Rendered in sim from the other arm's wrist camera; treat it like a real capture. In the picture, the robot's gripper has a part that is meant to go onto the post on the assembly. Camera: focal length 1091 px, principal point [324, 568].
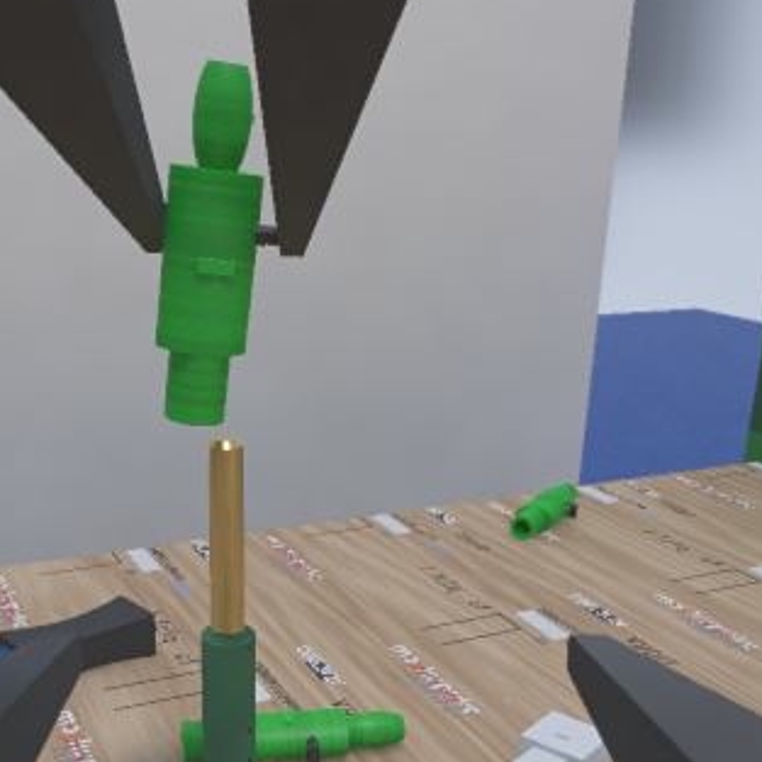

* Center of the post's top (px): [225, 438]
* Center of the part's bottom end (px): [193, 418]
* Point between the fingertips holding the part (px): [226, 245]
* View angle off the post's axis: 74°
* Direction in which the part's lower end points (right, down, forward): [-0.14, 0.92, 0.37]
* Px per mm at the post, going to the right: 3.8
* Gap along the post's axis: 7 mm
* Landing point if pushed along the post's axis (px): [194, 445]
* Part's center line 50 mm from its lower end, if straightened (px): [188, 214]
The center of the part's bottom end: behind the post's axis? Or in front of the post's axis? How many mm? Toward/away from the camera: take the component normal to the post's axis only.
Hard to tell from this view: probably between 15 mm in front and 4 mm in front. A closer look or another angle would help.
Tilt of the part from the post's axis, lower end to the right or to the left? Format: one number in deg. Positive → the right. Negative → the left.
-7
